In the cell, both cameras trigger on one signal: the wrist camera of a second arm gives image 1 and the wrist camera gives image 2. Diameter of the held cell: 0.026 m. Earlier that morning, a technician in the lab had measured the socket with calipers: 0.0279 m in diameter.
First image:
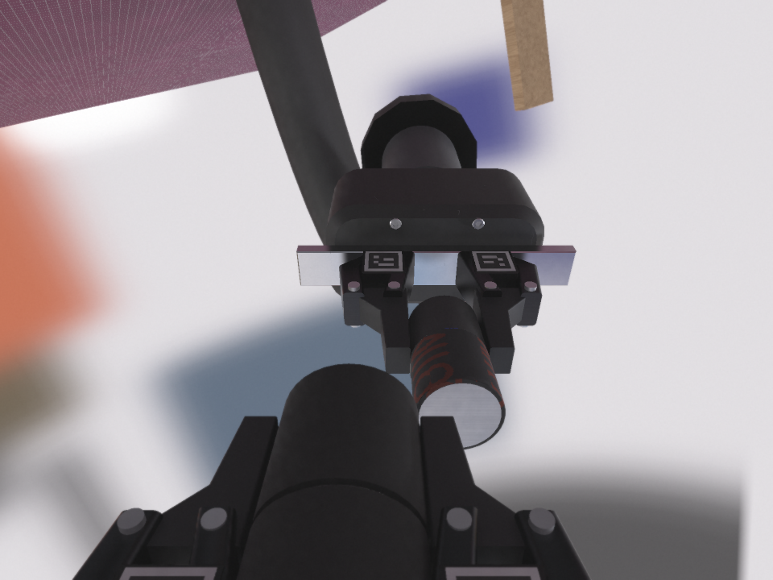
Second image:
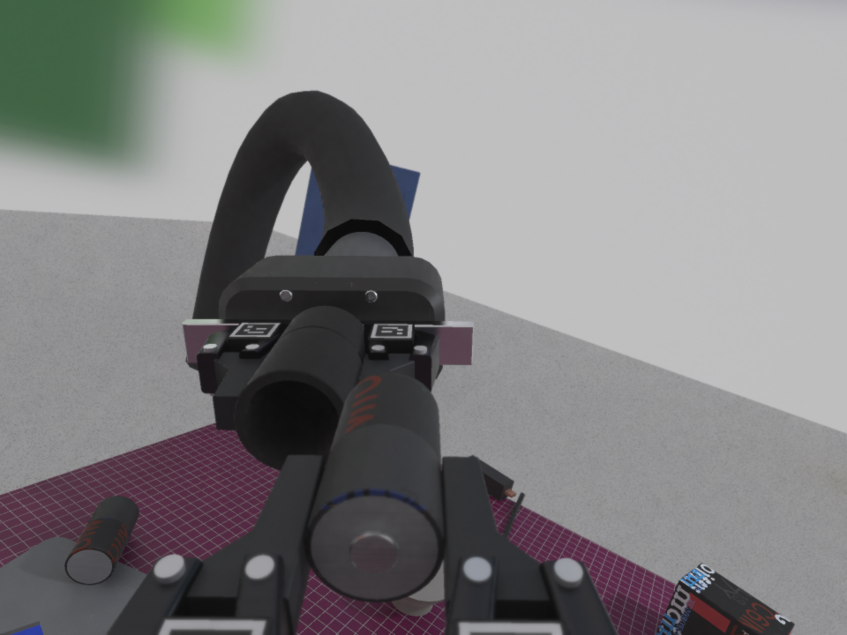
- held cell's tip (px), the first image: [459, 416]
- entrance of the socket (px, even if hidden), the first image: [351, 418]
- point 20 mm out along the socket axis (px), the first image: [355, 371]
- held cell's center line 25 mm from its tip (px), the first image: [449, 365]
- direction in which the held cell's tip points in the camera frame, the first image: [0.00, 0.45, -0.89]
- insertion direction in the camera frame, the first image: [0.00, 0.45, -0.89]
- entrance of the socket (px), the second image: [292, 423]
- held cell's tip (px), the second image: [391, 415]
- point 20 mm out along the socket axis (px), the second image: [274, 462]
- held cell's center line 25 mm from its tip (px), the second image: [384, 470]
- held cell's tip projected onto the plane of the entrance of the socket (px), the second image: [393, 398]
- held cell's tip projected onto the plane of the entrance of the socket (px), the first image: [465, 443]
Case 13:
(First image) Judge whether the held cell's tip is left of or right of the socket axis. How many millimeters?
29.2 mm right
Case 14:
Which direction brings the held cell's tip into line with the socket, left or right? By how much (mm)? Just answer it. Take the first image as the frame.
29.2 mm left
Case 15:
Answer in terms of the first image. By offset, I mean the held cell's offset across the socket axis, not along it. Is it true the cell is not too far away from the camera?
No
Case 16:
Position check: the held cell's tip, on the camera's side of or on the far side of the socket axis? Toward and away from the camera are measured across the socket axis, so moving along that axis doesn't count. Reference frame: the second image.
camera's side
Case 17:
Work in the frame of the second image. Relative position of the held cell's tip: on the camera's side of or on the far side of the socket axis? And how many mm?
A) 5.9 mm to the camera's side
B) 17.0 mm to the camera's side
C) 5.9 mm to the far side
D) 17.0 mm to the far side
B
